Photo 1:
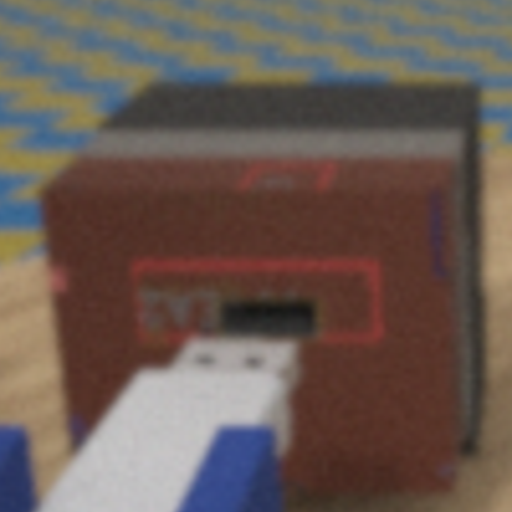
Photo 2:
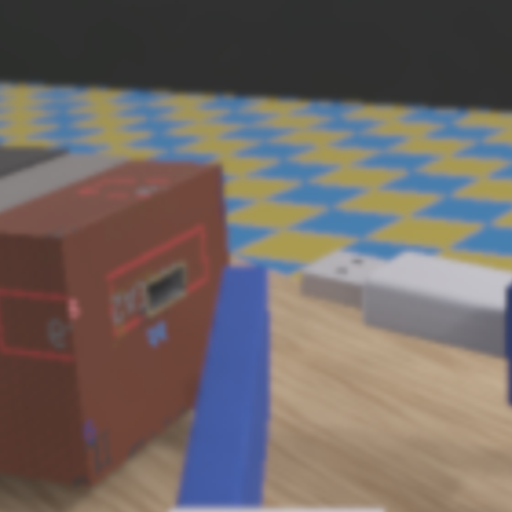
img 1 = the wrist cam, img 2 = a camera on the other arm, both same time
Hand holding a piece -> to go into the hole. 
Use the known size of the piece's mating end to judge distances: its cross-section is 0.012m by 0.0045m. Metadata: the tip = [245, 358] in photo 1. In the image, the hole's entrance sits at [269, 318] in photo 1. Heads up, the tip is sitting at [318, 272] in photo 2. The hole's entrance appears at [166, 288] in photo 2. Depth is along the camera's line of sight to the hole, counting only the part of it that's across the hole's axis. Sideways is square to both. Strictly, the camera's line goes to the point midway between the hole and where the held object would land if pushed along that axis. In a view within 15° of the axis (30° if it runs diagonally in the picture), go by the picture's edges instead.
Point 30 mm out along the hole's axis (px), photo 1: [225, 402]
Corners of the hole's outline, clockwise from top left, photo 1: [219, 300], [317, 300], [319, 337], [222, 337]
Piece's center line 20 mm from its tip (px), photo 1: [192, 441]
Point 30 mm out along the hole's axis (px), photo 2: [327, 303]
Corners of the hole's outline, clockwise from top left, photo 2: [146, 285], [183, 264], [185, 291], [148, 313]
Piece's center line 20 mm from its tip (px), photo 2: [430, 297]
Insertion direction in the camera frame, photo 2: [-0.92, -0.08, 0.39]
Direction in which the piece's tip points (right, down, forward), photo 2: [-0.87, -0.20, 0.45]
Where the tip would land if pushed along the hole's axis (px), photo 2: [170, 260]
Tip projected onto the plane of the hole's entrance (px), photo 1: [284, 285]
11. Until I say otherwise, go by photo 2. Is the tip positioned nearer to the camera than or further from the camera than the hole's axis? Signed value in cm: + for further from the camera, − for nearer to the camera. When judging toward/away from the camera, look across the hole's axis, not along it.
0.1
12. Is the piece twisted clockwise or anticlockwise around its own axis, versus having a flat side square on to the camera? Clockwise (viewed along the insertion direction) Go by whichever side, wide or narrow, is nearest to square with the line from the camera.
Anticlockwise
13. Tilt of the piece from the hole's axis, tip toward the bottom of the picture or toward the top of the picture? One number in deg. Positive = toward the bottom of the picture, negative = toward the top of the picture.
-7
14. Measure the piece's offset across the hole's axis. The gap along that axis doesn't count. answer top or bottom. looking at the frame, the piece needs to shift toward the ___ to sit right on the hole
bottom
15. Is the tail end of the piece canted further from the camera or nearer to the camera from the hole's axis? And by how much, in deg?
4° nearer
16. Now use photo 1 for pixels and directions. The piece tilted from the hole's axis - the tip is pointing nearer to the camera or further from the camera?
Nearer
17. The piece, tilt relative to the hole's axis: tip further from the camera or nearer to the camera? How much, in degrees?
8° nearer
